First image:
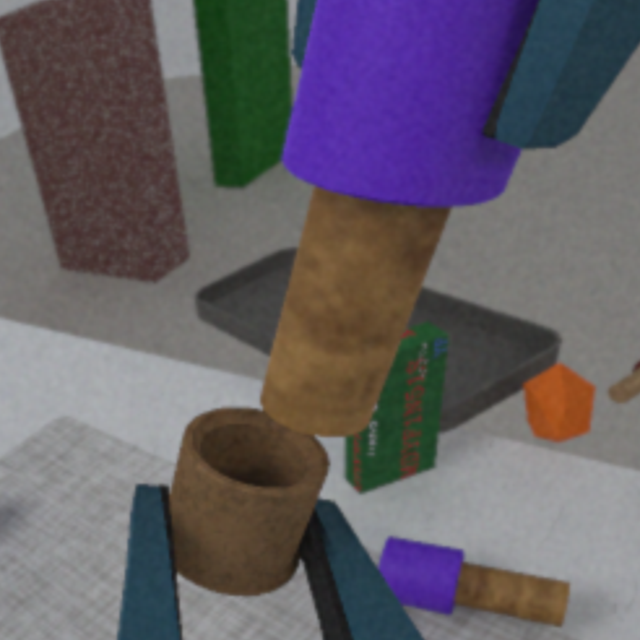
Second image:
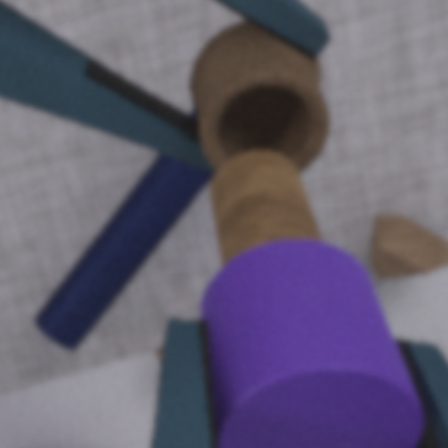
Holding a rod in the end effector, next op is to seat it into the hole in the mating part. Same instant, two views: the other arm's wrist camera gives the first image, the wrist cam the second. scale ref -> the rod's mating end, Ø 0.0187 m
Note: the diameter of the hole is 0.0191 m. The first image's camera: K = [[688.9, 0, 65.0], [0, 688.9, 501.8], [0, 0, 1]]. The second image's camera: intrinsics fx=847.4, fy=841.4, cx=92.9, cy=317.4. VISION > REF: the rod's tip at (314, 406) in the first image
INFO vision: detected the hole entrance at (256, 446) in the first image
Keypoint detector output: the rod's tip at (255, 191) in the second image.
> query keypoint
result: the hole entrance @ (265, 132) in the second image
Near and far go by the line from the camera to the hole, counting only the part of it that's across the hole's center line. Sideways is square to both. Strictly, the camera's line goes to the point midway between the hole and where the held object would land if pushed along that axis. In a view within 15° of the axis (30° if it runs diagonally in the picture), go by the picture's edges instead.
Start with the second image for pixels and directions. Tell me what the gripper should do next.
Swing the rod's back end 2° left, pivoting on its tip. Move the rod 4.2 mm right and 8.5 mm towards the camera. Then guide it straight in.
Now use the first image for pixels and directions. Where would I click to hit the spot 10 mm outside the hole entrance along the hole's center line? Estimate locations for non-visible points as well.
(271, 398)
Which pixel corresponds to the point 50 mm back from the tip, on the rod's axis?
(420, 71)
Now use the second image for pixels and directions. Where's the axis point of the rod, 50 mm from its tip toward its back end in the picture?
(297, 356)
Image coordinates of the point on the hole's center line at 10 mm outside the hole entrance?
(270, 158)
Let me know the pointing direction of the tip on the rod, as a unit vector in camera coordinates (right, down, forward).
[0.01, -0.64, 0.77]
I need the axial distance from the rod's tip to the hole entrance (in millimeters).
7.2 mm
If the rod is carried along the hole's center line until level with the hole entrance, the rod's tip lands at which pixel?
(252, 172)
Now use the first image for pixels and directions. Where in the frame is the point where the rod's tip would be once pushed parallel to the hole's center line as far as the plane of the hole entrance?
(302, 439)
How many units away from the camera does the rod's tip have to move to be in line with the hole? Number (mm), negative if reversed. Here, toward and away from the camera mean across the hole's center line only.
-6.3
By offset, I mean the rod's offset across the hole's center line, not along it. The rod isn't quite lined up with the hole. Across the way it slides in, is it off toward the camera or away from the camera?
away
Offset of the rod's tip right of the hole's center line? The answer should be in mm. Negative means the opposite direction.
+7.2
